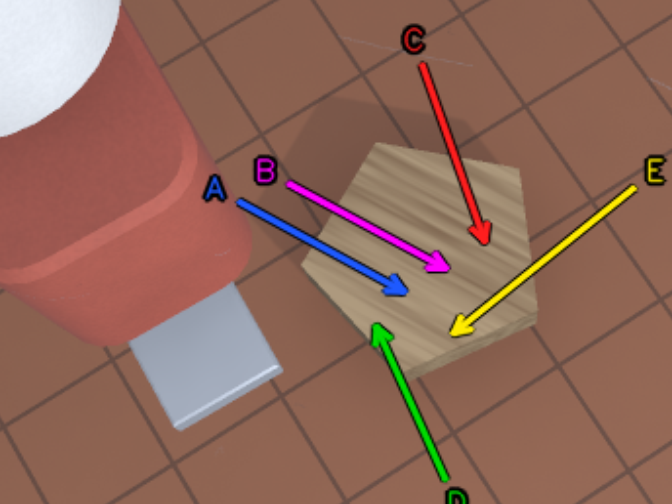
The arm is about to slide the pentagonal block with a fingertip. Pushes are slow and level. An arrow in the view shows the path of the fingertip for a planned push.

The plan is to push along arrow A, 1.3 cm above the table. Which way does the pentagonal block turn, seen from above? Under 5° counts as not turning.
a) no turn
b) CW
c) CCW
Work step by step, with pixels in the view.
The push goes from (239, 202) to (403, 291).
In the view, it goes mostly right.
The center of mass is at (428, 258). Projected to the push's height, it's at (427, 254).
The push's line passes below the center of mass.
Pushing right, below the center of mass, turns it counterclockwise.
Answer: c
